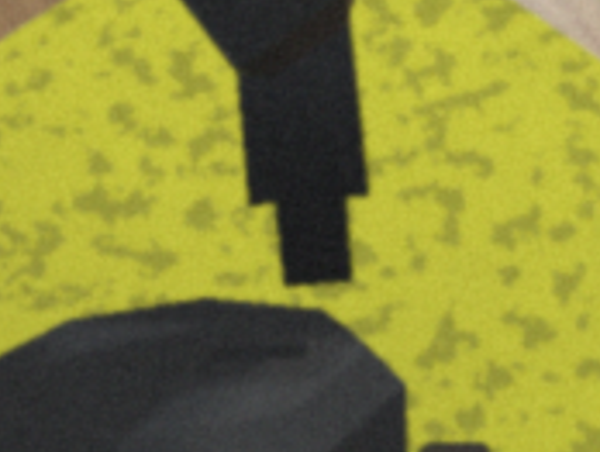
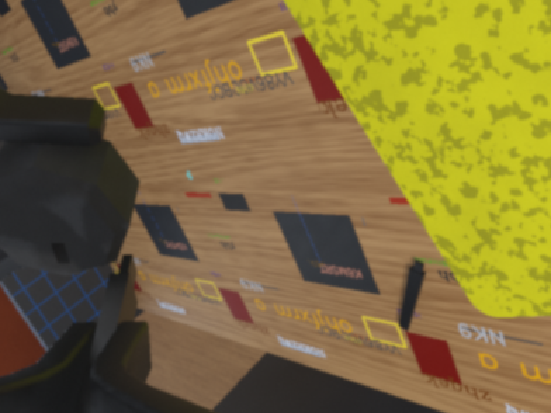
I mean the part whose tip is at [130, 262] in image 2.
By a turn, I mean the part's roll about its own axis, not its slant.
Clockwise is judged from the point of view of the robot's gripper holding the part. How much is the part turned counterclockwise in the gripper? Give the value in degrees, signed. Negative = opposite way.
0

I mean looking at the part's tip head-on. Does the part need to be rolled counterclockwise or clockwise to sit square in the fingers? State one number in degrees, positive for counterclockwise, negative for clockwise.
0
